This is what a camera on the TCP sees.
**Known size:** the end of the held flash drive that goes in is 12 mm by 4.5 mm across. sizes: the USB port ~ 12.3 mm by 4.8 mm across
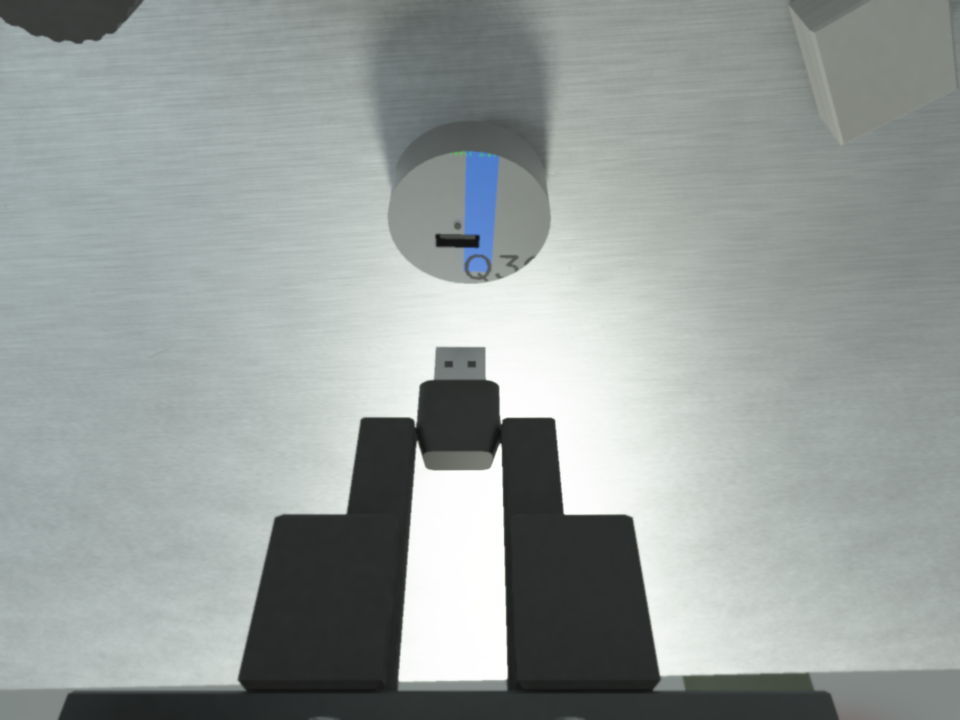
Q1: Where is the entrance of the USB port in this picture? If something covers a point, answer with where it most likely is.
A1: (457, 241)
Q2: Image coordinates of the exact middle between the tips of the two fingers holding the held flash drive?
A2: (458, 429)
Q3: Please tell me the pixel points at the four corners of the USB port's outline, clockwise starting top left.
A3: (435, 233), (480, 234), (479, 248), (435, 247)
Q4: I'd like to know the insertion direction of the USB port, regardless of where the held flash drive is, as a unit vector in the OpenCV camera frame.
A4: [-0.01, -0.77, 0.63]
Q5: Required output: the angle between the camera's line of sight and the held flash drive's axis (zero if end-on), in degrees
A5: 50
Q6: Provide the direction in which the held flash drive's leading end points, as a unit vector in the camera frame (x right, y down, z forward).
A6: [0.00, -0.77, 0.63]
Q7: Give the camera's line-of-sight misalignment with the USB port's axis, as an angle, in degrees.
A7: 40
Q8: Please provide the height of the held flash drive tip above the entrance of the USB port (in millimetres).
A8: 38.4
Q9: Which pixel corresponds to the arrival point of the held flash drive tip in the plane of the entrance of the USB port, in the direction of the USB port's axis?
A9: (462, 246)
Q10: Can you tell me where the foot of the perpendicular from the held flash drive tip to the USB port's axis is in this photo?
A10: (454, 346)
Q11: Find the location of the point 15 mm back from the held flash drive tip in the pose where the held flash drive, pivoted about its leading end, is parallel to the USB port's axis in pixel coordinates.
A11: (460, 402)
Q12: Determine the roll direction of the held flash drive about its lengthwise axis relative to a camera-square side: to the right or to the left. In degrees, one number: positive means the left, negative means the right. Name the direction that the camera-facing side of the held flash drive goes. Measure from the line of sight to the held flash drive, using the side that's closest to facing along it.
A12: +2
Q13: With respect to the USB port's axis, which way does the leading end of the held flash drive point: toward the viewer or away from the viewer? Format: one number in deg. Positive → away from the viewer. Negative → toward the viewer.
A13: 0
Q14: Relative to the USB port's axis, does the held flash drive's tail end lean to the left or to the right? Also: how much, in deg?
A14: 0°
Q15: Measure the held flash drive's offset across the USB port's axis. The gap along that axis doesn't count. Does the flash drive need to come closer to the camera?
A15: Yes.
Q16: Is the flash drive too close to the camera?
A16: No.
